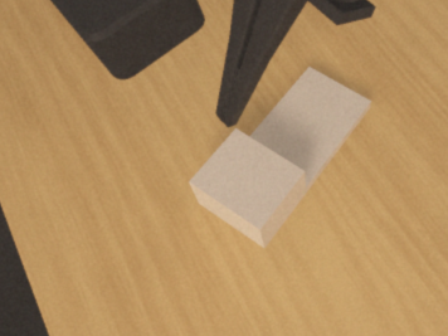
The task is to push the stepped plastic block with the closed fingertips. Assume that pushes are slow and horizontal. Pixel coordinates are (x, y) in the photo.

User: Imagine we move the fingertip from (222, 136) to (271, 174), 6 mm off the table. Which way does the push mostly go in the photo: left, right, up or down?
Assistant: right

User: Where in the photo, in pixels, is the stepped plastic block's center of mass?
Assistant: (269, 167)

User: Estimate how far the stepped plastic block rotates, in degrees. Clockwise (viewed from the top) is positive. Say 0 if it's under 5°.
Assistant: 0
